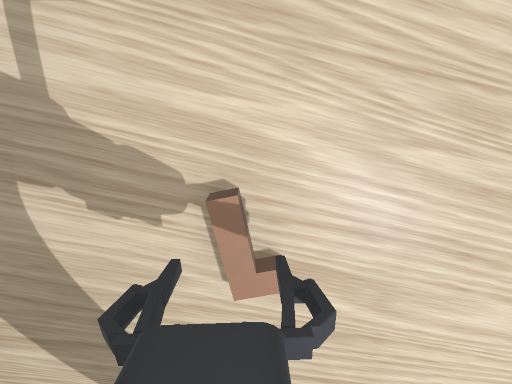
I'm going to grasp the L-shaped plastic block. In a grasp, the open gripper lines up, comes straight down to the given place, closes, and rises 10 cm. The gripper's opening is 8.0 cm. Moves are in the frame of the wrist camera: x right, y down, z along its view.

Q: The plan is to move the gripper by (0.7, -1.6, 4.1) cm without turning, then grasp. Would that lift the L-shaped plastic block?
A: Yes

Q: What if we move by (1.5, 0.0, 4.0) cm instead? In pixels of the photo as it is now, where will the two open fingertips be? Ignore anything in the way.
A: (209, 252) and (286, 250)

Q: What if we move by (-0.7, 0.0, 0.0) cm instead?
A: (172, 265) and (266, 262)
